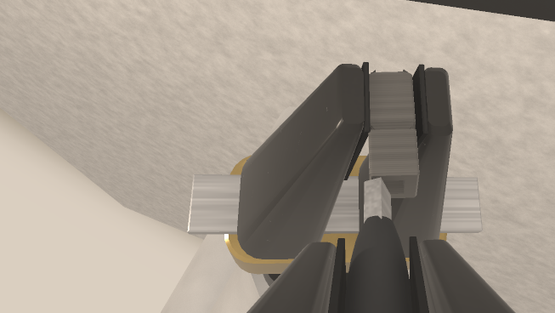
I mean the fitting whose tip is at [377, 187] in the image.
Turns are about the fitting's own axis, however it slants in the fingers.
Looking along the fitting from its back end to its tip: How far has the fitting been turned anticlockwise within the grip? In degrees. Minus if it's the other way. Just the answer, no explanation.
20
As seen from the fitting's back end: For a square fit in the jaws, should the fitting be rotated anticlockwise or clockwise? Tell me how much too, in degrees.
Clockwise, 20 deg
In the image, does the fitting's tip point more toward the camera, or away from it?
Away
